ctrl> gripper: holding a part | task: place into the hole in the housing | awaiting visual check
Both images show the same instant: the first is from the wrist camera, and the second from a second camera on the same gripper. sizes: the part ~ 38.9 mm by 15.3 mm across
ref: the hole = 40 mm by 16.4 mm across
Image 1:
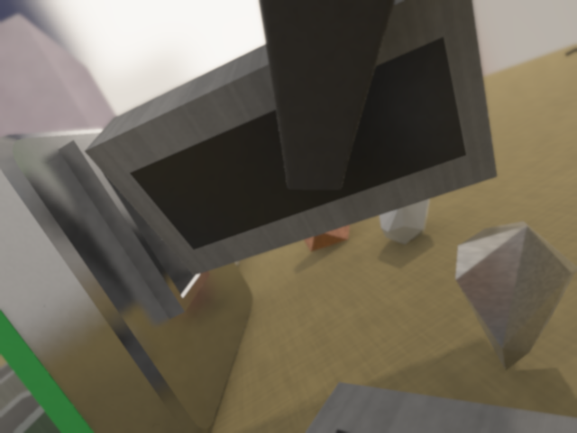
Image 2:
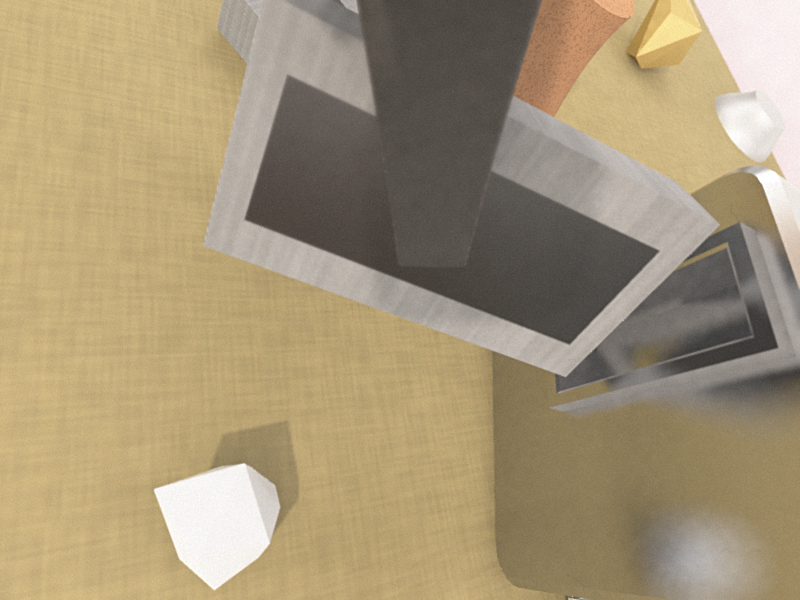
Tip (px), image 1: (155, 201)
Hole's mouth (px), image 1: (152, 217)
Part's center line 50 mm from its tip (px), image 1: (354, 121)
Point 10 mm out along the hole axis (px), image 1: (184, 200)
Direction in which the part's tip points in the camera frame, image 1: [-0.91, 0.32, 0.27]
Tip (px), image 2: (618, 285)
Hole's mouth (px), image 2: (630, 327)
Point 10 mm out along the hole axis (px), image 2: (594, 314)
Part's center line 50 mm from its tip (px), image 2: (380, 181)
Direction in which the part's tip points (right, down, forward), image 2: [0.91, 0.34, 0.26]
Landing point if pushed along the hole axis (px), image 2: (640, 294)
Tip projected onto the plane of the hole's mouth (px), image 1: (134, 212)

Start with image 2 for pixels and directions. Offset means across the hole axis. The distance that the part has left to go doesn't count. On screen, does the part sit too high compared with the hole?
Yes

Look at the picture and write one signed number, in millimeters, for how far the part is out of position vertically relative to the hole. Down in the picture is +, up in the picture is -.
-6.8 mm

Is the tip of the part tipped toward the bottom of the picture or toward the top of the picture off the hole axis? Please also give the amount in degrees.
Down, 1.3°

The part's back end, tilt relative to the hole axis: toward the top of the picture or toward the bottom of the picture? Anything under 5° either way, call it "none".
none

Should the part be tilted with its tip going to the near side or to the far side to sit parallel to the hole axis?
Far side

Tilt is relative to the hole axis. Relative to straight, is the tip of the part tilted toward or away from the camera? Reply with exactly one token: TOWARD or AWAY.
TOWARD

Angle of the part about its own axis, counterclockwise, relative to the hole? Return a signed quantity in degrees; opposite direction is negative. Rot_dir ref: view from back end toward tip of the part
23.0

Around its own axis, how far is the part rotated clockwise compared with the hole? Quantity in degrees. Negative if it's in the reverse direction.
-23.0
